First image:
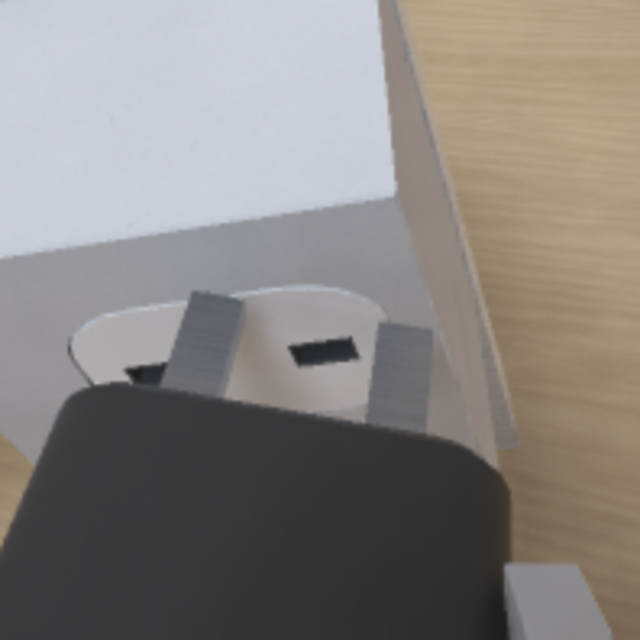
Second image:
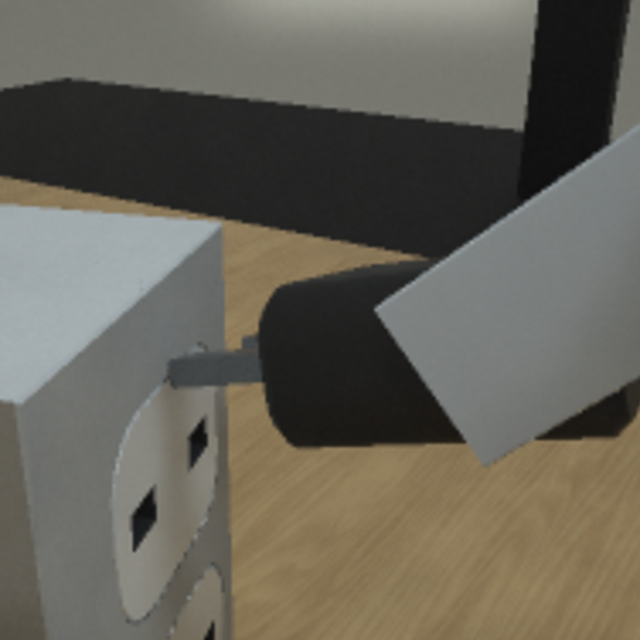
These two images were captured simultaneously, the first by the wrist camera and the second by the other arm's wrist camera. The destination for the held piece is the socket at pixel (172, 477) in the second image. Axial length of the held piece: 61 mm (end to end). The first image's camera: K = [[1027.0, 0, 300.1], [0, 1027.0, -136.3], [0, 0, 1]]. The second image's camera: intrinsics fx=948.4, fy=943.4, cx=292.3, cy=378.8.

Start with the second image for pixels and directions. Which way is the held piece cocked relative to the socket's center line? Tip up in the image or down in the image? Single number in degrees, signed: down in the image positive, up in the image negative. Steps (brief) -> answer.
Tip at x=217, y=358
20 mm back along its center line: x=337, y=348
If it were straight, that would be at x=346, y=372
The difference has a component of 20.9 px up in the image
At about 6.83 px/mm, that's 20.9 / 6.83 = 3.1 mm
Its back end leans asin(3.1 / 20) = 9° that way, so its tip points down in the image
Answer: 9
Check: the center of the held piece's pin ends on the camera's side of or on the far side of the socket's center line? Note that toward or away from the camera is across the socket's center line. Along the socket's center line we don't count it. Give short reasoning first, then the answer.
The second image: tip at x=217, y=358, socket at x=172, y=477
The first image: tip at x=311, y=318, socket at x=241, y=363
Let g be the gap along the axis, d the offset away from the second image's camera, and s the offset downward in the second image
s ≈ -18.7 mm
In the second image it looks 3.7 mm out along the axis: 0.95 g + 0.33 d + 0.02 s = 3.7
In the first image it looks 7.9 mm across the axis (right is positive): 0.98 d - 0.22 s = 7.9
Solving: g = 2.9 mm, d = 3.9 mm
Answer: Far side
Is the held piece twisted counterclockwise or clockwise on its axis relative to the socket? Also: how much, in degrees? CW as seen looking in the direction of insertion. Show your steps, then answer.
Across its tip, its midline runs from x=215, y=345 to x=219, y=371
Matched to the socket, that would run from x=213, y=346 to x=220, y=370
So it's rolled about 14° clockwise
Answer: Clockwise, 14 degrees
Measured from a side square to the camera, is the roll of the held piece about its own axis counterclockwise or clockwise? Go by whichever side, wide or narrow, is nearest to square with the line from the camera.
Counterclockwise
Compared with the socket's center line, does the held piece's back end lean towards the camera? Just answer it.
Yes
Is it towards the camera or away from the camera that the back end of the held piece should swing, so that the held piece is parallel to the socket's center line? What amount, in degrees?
Away, 14 degrees
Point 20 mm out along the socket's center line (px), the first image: x=235, y=539
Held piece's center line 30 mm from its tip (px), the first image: x=255, y=589
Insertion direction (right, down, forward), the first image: [-0.01, -0.62, 0.79]
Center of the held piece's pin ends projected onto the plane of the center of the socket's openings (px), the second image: x=198, y=356
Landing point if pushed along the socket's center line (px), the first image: x=310, y=293
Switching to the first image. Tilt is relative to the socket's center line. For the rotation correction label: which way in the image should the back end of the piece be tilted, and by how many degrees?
Right, 11°
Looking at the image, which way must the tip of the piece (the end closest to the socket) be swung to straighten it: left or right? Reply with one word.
left
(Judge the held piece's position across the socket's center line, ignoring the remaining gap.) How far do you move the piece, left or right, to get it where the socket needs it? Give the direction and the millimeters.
8.5 mm left
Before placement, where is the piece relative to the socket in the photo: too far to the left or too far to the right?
It's too far to the right.
